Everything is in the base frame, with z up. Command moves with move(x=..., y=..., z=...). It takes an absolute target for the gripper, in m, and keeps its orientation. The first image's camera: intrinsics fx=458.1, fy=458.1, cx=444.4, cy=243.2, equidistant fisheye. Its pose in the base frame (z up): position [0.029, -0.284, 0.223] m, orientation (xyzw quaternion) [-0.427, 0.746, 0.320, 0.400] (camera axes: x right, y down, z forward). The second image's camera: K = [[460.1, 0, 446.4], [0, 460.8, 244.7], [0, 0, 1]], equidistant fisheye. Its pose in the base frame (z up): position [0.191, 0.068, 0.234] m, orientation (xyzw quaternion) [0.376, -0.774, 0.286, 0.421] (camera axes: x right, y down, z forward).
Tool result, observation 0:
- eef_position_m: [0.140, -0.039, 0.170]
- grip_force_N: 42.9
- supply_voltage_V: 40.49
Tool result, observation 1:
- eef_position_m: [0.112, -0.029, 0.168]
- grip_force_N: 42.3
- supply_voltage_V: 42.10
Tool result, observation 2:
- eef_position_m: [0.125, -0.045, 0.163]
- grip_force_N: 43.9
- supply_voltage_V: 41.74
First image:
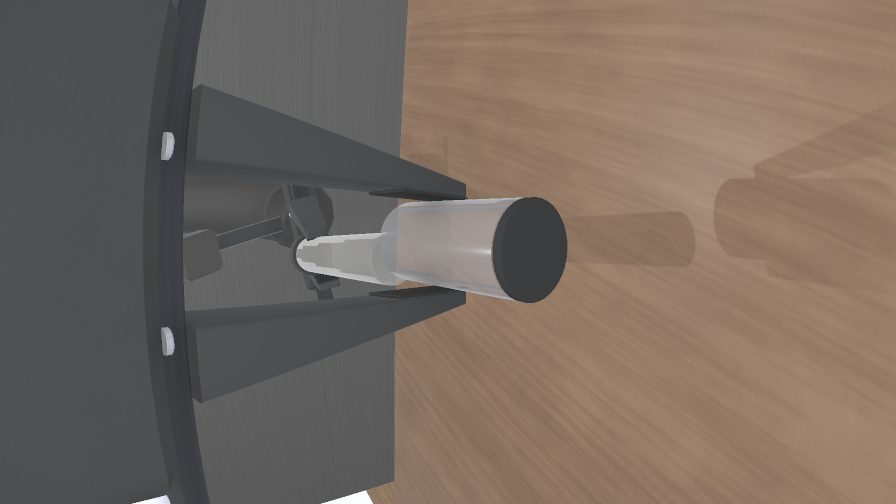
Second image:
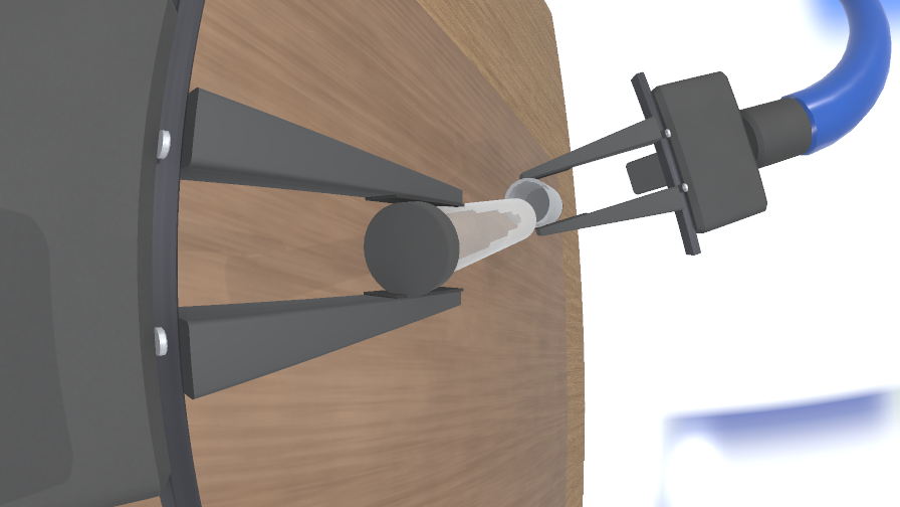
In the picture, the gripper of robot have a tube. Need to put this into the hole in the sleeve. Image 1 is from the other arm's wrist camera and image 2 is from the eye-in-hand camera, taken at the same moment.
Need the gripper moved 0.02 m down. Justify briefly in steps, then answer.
Now at [0.125, -0.045, 0.163]
Move by [0.000, 0.000, -0.020]
x: 0.125 + 0.000 = 0.125
y: -0.045 + 0.000 = -0.045
z: 0.163 - 0.020 = 0.143
Answer: move(x=0.125, y=-0.045, z=0.143)
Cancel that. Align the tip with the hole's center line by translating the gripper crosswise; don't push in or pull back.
move(x=0.132, y=-0.050, z=0.167)
